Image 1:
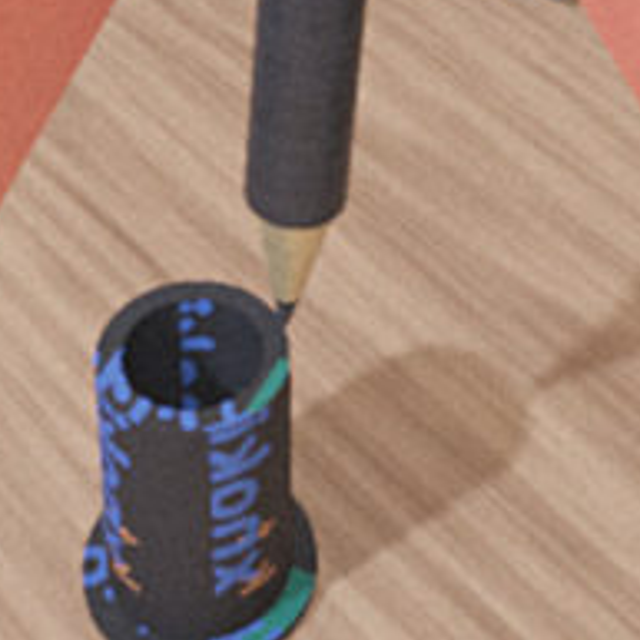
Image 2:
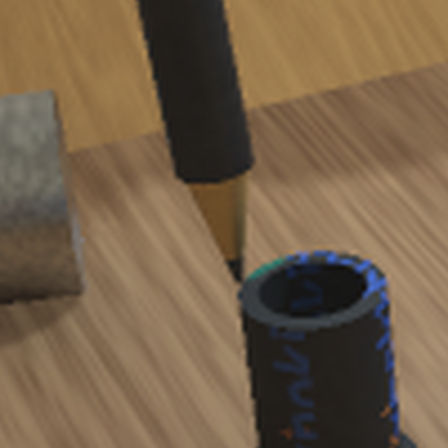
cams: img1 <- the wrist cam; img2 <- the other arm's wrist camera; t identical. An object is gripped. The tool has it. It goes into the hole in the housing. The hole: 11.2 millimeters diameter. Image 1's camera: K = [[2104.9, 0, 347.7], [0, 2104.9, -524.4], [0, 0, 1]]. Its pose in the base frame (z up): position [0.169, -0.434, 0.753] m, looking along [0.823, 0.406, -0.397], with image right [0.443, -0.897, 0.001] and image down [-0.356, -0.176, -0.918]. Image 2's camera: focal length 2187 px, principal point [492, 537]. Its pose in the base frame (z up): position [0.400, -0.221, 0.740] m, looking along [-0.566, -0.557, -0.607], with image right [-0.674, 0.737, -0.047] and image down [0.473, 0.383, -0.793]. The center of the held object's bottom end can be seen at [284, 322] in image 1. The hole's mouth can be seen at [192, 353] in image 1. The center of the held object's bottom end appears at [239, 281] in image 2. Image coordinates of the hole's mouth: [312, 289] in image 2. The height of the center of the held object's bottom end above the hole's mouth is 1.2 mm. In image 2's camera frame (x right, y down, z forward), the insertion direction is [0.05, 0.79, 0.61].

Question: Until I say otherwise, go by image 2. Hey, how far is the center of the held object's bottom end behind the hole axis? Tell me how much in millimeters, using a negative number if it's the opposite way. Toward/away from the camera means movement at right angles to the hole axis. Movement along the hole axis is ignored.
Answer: 1
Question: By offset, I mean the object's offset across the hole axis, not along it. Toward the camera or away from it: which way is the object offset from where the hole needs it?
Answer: Away
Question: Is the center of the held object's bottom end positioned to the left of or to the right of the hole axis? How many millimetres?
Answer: 7 mm left
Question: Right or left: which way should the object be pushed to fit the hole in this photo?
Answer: It should be pushed to the right.
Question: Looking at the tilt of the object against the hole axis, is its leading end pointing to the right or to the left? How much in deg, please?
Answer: 3.8 degrees right
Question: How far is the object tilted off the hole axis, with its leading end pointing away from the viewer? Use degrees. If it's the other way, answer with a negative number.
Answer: -2.0
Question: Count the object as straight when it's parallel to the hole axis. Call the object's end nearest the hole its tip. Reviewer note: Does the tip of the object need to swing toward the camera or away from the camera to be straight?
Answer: The tip needs to swing 2.0° away from the camera.
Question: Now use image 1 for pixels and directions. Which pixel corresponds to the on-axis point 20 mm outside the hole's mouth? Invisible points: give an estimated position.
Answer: [184, 149]
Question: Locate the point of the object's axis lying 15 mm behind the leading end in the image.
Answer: [297, 172]
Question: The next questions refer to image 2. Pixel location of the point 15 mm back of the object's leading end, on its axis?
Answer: [211, 148]
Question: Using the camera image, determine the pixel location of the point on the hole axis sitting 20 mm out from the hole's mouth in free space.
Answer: [292, 110]
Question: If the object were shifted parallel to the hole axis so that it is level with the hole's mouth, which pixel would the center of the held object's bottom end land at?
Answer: [240, 291]
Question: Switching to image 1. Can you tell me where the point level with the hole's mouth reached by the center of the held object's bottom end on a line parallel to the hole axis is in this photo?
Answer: [284, 333]
